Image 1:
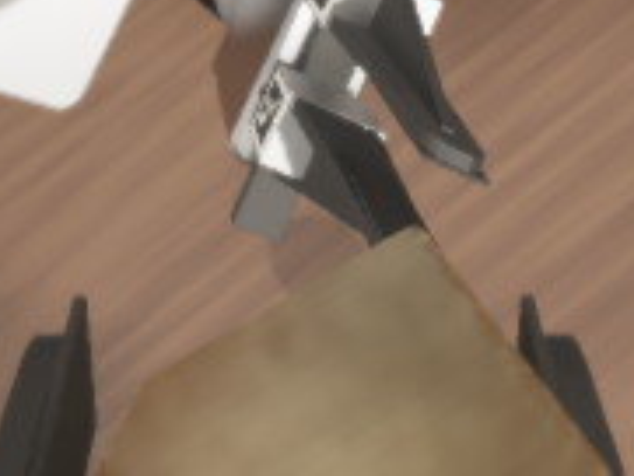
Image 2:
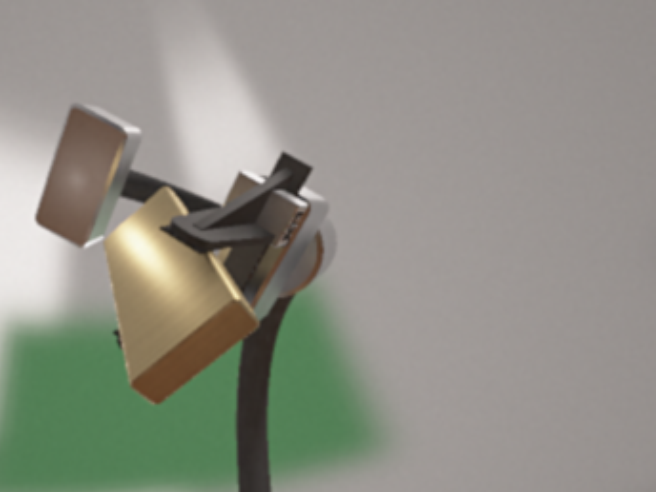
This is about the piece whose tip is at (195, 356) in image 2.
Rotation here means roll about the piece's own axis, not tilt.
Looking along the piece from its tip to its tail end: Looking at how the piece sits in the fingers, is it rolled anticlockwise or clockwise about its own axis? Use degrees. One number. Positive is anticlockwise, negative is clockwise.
-25

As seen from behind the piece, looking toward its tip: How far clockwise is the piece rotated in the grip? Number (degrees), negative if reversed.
-25

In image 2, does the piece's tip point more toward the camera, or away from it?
Toward

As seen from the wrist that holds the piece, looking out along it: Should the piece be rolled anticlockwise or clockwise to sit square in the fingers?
Clockwise
